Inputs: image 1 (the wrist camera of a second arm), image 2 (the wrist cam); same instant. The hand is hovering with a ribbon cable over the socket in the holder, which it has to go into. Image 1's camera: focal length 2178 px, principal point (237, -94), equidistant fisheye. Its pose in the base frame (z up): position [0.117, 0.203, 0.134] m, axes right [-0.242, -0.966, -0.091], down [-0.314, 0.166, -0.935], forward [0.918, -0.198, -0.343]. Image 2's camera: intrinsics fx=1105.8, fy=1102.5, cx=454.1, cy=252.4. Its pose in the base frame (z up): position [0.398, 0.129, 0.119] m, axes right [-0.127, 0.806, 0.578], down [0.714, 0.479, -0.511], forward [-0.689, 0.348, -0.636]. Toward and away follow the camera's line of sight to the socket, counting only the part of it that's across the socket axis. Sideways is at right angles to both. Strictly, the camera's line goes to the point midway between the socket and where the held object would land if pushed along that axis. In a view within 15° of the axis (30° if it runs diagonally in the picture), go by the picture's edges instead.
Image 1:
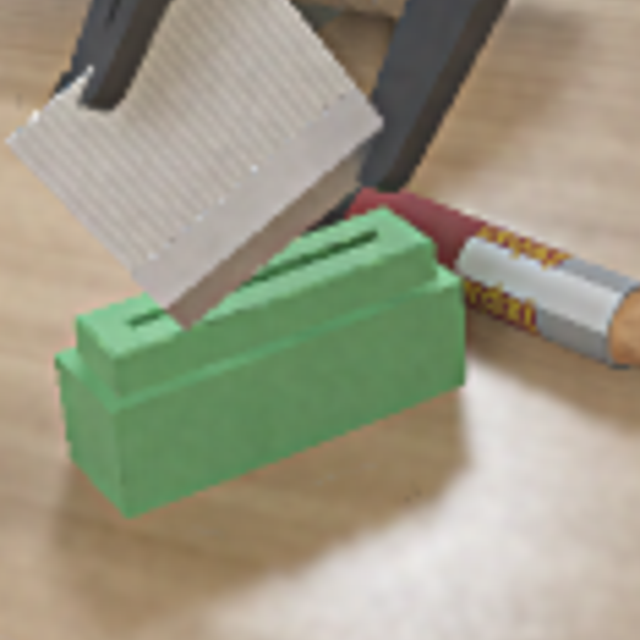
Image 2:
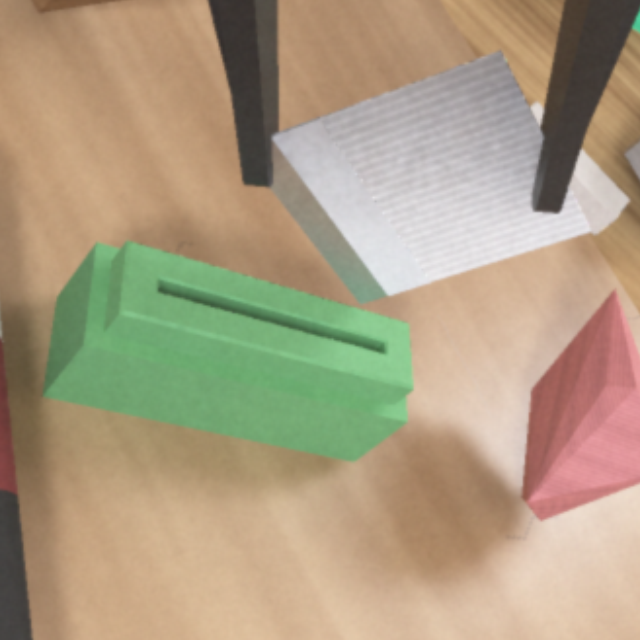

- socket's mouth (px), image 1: (256, 277)
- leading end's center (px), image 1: (293, 239)
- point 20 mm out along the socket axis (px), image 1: (239, 107)
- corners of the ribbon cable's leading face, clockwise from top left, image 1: (189, 325), (396, 149), (398, 152), (191, 327)
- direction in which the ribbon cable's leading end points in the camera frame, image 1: [0.53, 0.67, 0.52]
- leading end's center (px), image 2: (304, 231)
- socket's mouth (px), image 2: (279, 317)
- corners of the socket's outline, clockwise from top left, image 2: (160, 277), (385, 341), (386, 352), (159, 290)
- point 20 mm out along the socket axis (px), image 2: (367, 230)
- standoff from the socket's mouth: 7.7 mm
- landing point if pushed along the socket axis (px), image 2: (273, 263)
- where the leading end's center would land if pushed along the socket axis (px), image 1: (299, 304)
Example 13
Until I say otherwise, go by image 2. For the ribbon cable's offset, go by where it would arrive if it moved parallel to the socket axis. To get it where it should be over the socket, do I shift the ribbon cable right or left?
right
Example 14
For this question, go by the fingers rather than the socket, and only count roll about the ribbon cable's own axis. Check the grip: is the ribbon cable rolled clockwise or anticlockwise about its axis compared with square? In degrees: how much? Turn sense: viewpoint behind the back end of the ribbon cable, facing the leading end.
anticlockwise, 6 deg
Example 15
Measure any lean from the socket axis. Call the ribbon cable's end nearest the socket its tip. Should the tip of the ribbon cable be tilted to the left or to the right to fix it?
The tip should be tilted to the right.
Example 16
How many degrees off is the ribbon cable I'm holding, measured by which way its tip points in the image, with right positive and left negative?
-25°
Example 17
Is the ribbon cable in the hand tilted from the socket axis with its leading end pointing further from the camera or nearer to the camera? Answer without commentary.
nearer
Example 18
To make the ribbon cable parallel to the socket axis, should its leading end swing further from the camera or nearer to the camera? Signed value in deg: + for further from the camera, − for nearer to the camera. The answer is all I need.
19
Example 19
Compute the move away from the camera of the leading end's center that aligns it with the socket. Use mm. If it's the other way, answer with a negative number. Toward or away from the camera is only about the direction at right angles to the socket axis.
-5.8
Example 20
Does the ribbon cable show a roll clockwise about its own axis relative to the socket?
yes
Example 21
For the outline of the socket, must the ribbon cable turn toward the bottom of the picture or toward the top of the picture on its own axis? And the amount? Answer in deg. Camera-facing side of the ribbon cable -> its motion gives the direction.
down, 9 deg
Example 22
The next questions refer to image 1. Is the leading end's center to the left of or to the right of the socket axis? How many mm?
right, 4.3 mm
